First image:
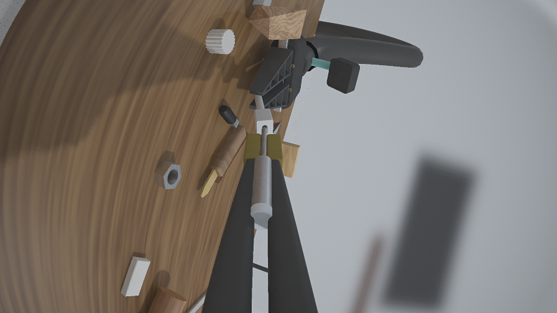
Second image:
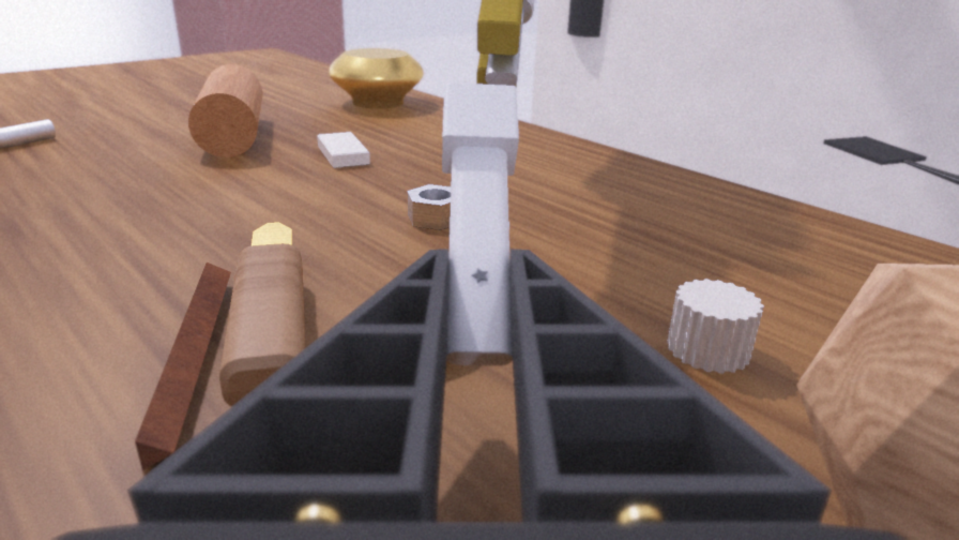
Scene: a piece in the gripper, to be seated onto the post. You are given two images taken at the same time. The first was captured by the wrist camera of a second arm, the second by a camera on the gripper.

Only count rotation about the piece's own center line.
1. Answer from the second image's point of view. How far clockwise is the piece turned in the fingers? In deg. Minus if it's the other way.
+3
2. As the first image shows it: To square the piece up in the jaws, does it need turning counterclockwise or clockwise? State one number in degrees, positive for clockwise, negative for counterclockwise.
+3
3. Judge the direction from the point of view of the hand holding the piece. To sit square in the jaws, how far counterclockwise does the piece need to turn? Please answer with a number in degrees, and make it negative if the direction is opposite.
+3
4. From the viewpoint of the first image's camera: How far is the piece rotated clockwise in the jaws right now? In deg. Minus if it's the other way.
-3
